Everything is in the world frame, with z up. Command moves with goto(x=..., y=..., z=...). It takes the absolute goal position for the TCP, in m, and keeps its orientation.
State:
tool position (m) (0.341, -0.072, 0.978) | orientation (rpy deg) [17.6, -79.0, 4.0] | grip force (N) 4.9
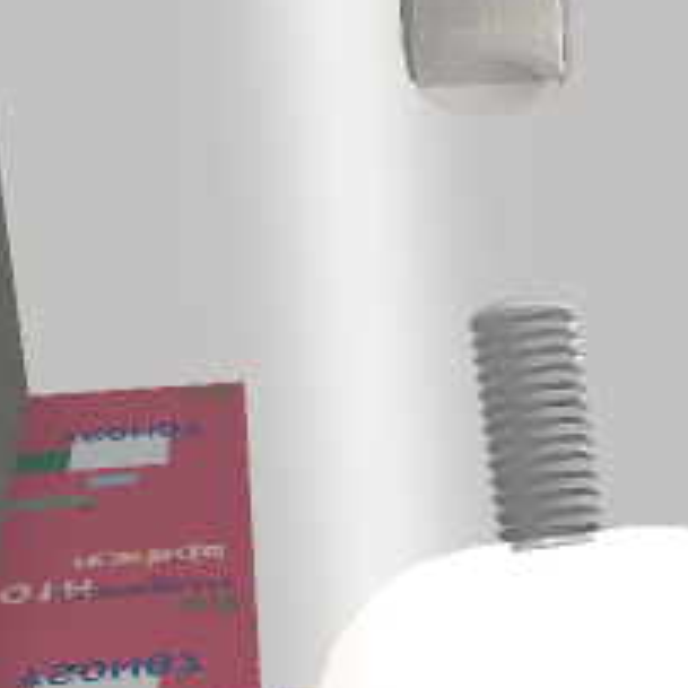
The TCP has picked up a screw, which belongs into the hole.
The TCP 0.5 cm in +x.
goto(x=0.346, y=-0.072, z=0.978)
